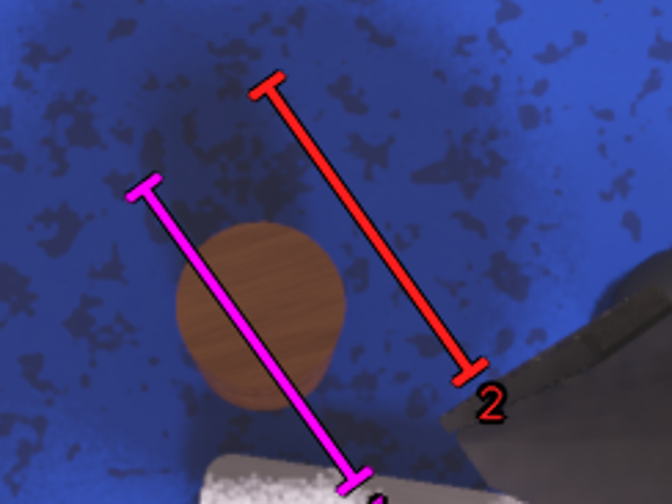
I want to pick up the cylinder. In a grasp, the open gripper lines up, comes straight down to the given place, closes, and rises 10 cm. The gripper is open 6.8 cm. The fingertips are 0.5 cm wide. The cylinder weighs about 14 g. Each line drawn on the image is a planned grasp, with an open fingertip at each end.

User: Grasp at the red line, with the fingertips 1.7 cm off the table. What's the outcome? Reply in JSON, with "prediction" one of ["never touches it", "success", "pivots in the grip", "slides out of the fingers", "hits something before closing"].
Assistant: {"prediction": "never touches it"}
